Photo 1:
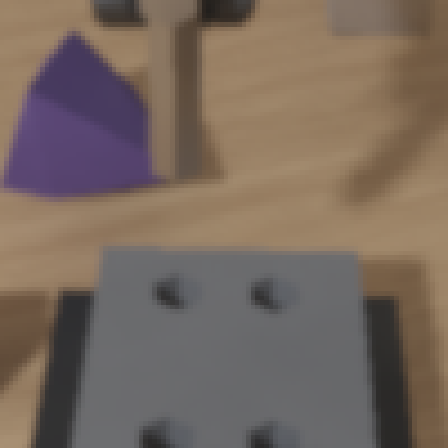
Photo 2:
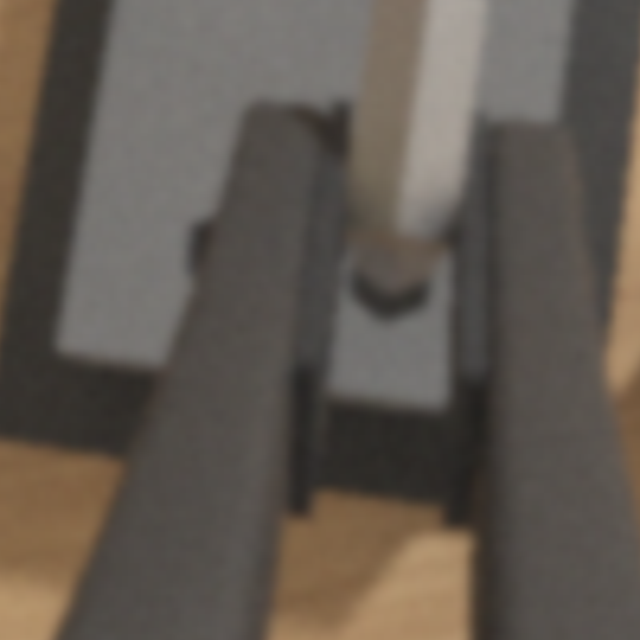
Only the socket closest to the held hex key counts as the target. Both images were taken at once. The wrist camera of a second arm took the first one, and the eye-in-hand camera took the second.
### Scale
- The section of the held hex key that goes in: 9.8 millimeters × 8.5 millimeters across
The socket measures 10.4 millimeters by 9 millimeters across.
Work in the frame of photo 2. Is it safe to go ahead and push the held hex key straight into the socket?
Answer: Yes. It's lined up and straight, so guide it straight in.

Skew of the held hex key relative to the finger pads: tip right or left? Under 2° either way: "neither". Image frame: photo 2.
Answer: neither
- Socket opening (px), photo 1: [178, 291]
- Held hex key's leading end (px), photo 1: [176, 168]
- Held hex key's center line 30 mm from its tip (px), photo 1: [173, 17]
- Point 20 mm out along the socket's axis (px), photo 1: [178, 207]
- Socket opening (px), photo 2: [391, 277]
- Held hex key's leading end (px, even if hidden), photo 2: [396, 244]
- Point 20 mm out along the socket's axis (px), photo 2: [392, 256]
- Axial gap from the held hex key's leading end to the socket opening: 28.7 mm
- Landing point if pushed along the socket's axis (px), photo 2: [393, 276]
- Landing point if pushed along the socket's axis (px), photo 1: [177, 292]

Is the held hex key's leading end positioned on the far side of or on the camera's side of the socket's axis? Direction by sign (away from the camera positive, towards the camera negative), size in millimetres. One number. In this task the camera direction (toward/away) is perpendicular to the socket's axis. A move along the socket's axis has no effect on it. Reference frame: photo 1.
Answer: -0.1
